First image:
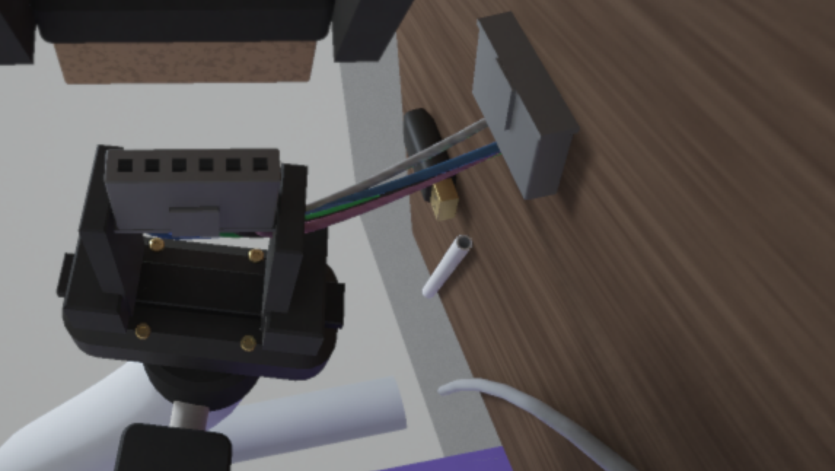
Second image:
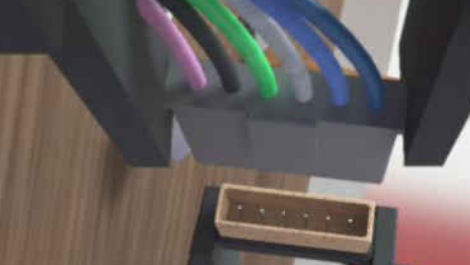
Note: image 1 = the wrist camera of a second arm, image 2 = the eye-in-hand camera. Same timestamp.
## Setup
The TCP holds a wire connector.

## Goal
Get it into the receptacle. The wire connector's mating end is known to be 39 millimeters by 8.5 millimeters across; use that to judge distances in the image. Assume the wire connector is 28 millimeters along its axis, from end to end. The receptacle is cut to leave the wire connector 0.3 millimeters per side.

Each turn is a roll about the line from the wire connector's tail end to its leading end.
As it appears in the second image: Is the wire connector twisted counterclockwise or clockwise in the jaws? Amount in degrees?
7 deg clockwise

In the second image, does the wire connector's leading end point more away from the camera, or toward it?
Away

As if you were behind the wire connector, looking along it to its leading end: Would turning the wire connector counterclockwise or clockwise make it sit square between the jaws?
Counterclockwise

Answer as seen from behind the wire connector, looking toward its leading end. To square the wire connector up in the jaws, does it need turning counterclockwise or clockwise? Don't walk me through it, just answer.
Counterclockwise

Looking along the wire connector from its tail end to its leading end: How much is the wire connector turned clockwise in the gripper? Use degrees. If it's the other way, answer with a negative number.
7
